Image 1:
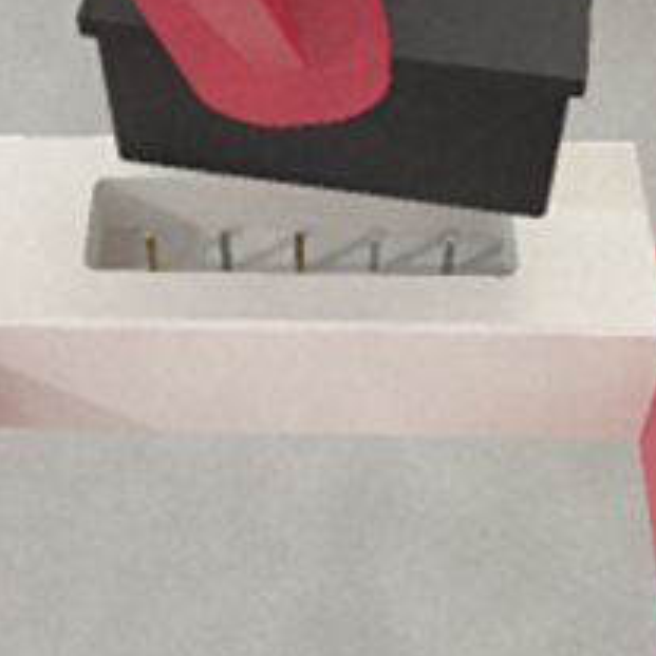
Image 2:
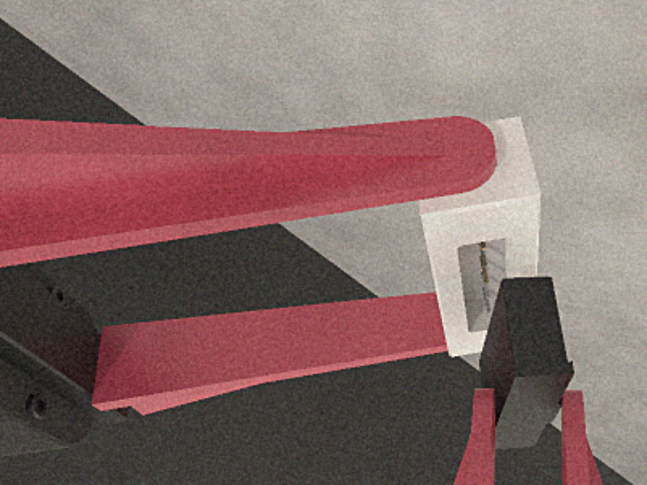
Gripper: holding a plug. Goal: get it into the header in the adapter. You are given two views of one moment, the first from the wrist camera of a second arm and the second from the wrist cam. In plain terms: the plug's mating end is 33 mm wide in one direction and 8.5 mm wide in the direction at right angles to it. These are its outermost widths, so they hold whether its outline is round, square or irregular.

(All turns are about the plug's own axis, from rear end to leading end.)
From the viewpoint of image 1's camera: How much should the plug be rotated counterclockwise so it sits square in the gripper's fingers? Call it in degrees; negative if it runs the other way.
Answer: 10
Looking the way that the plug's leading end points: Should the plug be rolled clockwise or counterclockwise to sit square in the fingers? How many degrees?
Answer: 10 deg counterclockwise
